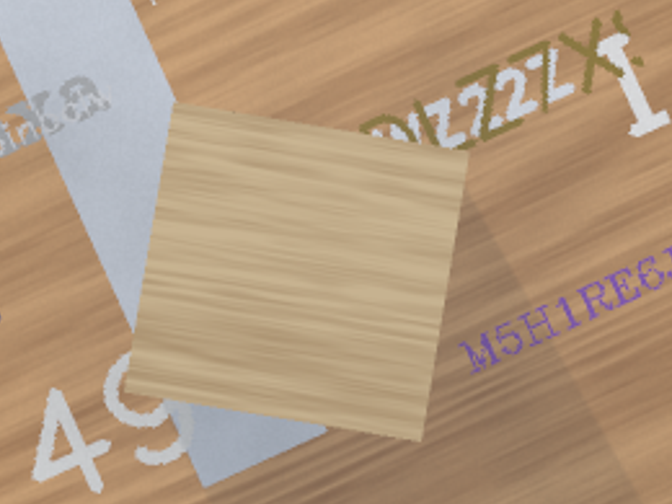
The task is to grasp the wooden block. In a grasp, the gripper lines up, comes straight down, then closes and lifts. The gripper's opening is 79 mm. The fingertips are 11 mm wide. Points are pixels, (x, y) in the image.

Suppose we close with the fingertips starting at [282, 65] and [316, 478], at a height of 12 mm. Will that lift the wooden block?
Yes
